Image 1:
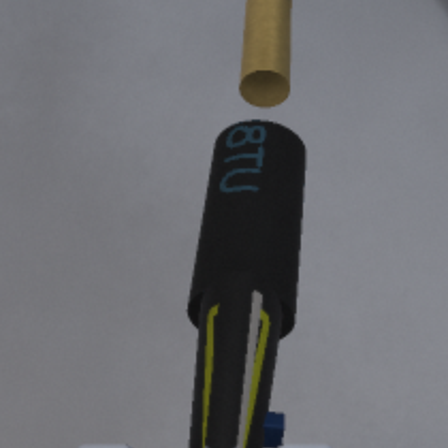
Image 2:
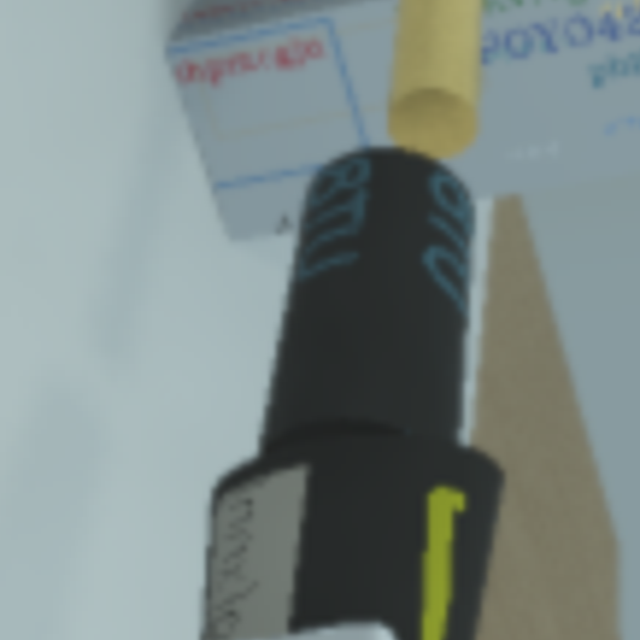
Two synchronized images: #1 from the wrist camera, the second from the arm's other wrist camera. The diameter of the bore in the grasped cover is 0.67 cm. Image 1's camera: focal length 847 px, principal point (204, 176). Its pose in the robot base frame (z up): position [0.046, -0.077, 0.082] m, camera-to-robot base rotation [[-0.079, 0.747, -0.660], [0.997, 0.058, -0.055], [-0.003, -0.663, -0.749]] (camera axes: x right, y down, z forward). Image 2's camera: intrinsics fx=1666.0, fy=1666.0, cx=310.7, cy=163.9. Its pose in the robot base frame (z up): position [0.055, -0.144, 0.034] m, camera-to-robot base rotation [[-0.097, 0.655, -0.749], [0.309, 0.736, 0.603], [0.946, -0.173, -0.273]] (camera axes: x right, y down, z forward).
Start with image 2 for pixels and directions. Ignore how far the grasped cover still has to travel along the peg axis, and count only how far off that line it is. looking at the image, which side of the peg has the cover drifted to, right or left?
left
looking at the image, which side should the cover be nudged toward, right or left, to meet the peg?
right
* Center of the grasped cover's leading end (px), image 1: (260, 151)
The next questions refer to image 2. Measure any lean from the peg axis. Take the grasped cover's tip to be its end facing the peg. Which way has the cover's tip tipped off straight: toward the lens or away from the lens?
Away from the lens, by 3°.
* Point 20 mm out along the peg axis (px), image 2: (417, 346)
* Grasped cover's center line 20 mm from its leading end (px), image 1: (243, 293)
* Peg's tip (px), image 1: (264, 89)
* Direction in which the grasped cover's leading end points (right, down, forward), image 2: [0.12, -0.62, 0.78]
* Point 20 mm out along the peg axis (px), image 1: (258, 217)
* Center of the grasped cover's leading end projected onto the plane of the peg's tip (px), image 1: (262, 103)
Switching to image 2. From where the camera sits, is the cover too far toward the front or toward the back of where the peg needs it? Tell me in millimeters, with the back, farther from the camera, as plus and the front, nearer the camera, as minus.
+1 mm
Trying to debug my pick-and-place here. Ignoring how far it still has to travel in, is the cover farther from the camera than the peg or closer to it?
Farther
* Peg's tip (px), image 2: (432, 124)
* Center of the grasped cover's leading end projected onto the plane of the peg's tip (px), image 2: (396, 129)
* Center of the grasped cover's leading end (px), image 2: (389, 211)
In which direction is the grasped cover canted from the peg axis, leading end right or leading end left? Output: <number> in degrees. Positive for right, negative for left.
1
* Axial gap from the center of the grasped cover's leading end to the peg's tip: 8 mm
